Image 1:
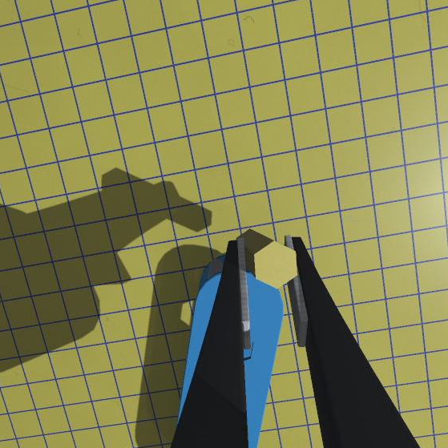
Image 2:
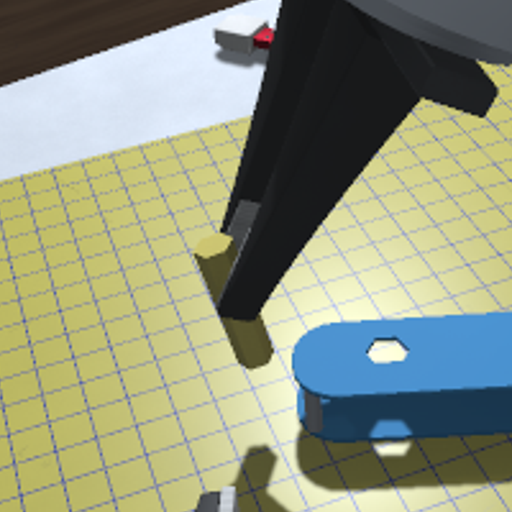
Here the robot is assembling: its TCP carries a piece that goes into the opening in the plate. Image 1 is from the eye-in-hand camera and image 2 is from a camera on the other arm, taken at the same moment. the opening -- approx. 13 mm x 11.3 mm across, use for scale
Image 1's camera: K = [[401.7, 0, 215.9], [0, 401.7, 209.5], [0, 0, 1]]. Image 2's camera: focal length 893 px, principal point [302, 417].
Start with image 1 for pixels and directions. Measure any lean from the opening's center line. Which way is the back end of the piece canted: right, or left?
It's canted right.

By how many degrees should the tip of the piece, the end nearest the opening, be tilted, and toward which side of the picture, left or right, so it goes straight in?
6° to the right

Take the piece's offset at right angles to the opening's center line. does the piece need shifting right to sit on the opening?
no

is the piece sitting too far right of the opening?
yes

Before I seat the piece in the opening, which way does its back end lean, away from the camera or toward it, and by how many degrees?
Toward the camera, by 9 degrees.

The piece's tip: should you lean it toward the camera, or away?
toward

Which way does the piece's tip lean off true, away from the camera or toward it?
Away

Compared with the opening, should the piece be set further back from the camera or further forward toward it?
Further back

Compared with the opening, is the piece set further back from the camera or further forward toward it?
Further forward

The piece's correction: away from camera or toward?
Away from the camera.

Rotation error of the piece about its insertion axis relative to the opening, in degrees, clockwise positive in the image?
-13

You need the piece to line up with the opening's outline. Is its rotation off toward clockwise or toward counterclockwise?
It's off toward counterclockwise.
